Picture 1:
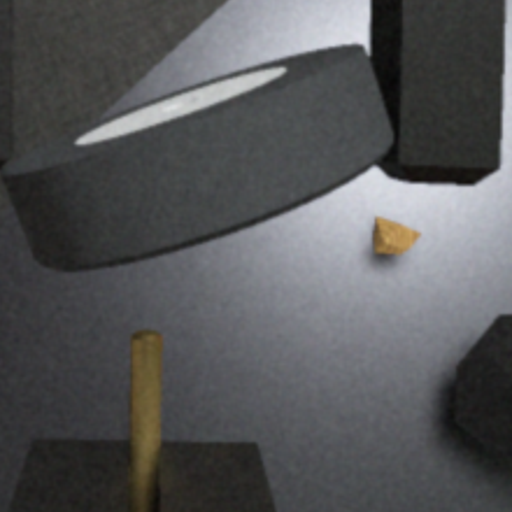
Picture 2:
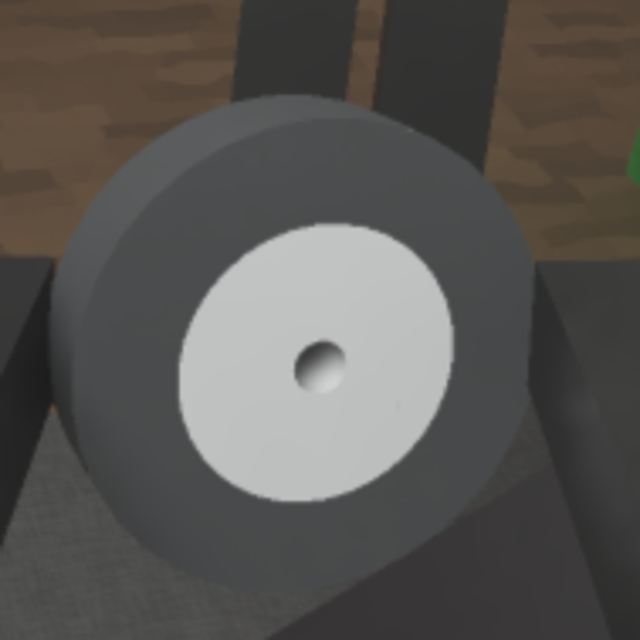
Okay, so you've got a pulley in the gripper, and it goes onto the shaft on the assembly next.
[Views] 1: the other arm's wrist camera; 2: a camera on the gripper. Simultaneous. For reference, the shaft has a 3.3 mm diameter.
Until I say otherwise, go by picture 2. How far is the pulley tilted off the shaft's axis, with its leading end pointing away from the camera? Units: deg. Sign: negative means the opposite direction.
-1
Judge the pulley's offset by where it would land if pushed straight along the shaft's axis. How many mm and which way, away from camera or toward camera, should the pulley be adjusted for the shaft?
3.7 mm away from the camera.
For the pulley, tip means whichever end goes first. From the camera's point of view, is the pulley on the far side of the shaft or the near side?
The near side
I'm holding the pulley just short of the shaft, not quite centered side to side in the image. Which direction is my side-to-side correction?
Rightward.
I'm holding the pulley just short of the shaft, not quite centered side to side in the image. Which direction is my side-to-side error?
Leftward.
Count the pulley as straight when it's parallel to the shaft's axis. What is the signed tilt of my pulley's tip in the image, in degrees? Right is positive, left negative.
-21°
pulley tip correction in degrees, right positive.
21
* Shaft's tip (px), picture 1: (146, 332)
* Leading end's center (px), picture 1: (214, 198)
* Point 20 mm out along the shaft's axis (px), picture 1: (149, 136)
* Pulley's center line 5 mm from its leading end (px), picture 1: (197, 150)
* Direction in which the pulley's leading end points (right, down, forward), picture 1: [0.35, 0.89, 0.30]
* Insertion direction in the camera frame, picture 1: [-0.01, 0.96, 0.29]
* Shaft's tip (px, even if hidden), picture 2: (344, 310)
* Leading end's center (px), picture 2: (273, 325)
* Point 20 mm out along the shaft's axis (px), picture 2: (352, 394)
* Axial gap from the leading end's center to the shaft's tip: 14.3 mm
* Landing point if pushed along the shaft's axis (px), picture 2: (276, 271)
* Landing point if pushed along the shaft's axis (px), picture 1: (209, 341)
